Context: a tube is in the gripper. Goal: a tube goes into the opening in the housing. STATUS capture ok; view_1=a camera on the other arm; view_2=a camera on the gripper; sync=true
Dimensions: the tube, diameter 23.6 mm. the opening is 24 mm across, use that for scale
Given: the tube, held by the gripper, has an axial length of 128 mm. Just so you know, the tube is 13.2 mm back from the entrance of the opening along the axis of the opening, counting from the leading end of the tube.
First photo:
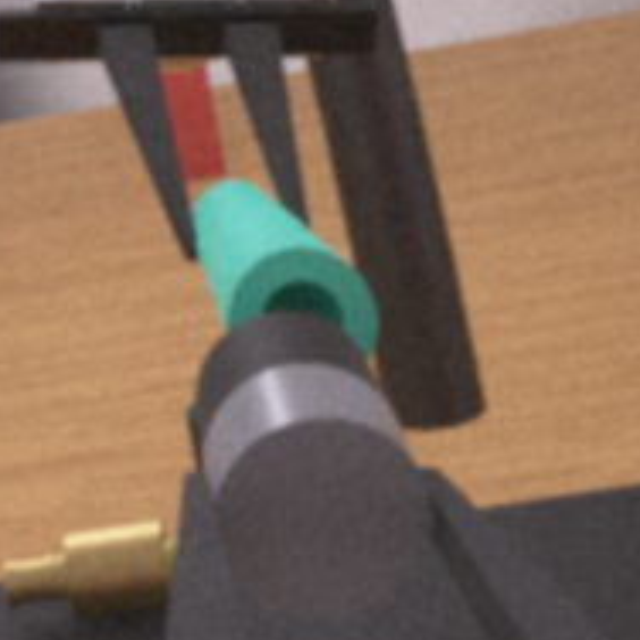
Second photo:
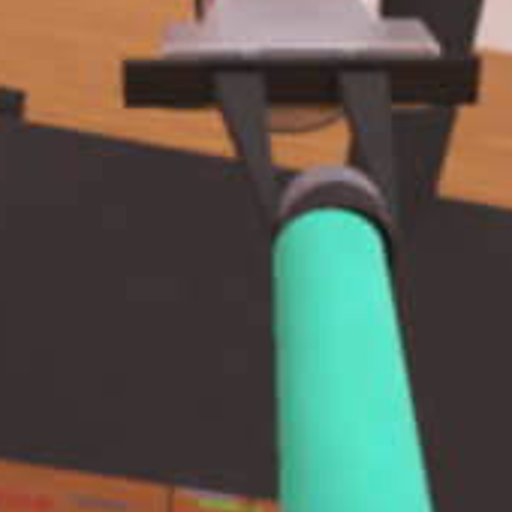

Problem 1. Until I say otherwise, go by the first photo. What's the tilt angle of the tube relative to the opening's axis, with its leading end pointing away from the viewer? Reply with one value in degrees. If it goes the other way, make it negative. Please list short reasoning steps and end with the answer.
Leading end at (302, 322)
50 mm back along its center line: (267, 272)
If it were straight, that would be at (261, 215)
The difference has a component of 53.1 px away from the viewer
At about 4.79 px/mm, that's 53.1 / 4.79 = 11.1 mm
Its back end leans asin(11.1 / 50) = 13° that way, so its leading end points toward the viewer
Answer: -13
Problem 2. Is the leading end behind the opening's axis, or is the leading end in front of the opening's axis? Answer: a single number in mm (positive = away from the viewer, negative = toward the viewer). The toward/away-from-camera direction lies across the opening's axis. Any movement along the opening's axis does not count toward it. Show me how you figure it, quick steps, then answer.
The first photo: leading end at (302, 322), opening at (285, 396)
The second photo: leading end at (328, 255), opening at (342, 256)
Let g be the gap along the axis, d the offset away from the first photo's camera, and s the offset to the right in the first photo
s ≈ 6.1 mm
In the first photo it looks 9.8 mm out along the axis: 0.48 g - 0.88 d + 0.03 s = 9.8
In the second photo it looks -1.0 mm out along the axis: 0.38 g + 0.76 d - 0.52 s = -1.0
Solving: g = 13.2 mm, d = -3.7 mm
Answer: -3.7
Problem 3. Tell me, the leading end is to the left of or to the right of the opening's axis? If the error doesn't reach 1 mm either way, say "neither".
Right
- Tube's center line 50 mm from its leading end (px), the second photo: (344, 413)
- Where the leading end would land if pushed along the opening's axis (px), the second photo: (323, 234)
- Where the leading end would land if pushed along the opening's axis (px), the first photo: (316, 361)
